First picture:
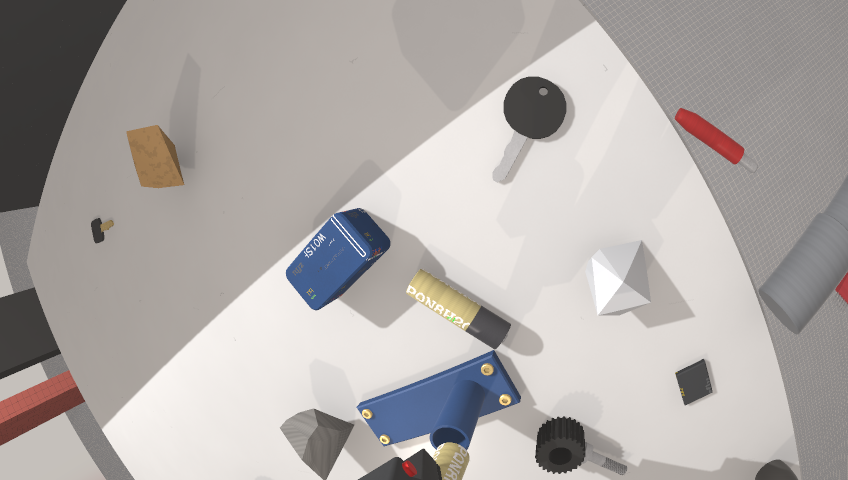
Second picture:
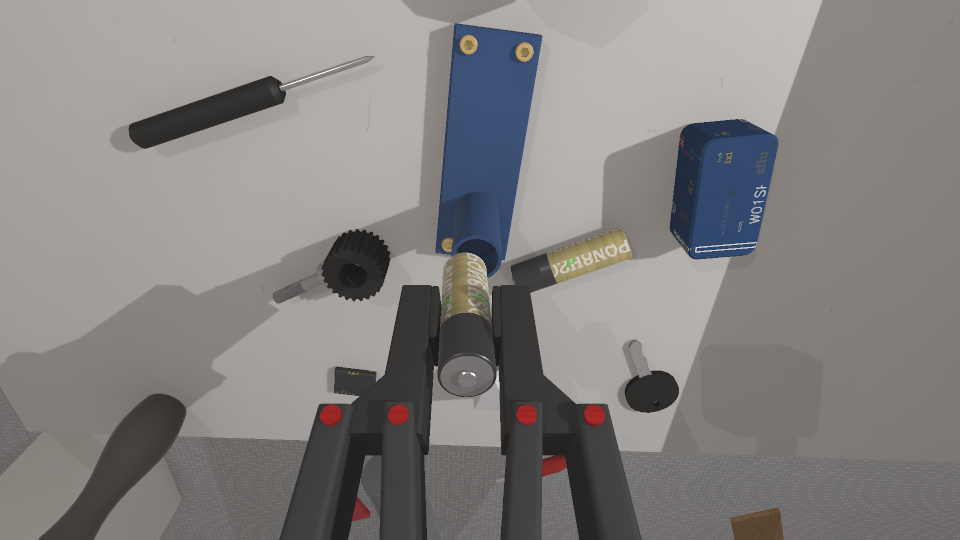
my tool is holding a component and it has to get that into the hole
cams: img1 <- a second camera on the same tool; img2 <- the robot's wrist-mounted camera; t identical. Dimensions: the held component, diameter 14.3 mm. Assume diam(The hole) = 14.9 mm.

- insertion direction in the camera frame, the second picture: [0.00, -0.51, 0.86]
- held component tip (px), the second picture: (464, 271)
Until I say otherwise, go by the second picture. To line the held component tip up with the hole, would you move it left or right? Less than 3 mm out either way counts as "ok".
right
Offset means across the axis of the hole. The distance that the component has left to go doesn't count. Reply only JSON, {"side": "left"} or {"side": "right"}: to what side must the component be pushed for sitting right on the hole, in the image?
{"side": "right"}
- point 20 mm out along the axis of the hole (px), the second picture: (476, 290)
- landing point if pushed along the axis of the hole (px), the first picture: (456, 446)
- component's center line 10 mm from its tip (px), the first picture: (446, 470)
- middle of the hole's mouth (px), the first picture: (449, 440)
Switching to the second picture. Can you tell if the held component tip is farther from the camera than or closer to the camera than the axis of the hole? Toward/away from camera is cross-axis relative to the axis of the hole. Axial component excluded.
farther
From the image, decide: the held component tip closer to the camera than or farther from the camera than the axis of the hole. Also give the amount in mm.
farther, 1 mm
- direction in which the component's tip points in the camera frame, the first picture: [0.32, -0.14, 0.94]
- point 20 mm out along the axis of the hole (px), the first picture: (436, 471)
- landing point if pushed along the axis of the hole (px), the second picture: (465, 261)
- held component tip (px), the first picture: (452, 455)
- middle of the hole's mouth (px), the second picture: (476, 258)
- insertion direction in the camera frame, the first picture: [0.30, -0.17, 0.94]
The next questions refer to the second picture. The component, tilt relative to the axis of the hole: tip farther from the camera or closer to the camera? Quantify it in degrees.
0 degrees
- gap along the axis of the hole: 6 mm
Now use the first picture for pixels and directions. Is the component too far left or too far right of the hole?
right
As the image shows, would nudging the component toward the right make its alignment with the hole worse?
Yes
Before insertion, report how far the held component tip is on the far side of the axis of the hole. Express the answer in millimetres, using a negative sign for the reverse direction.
1
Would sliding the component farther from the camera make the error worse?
Yes
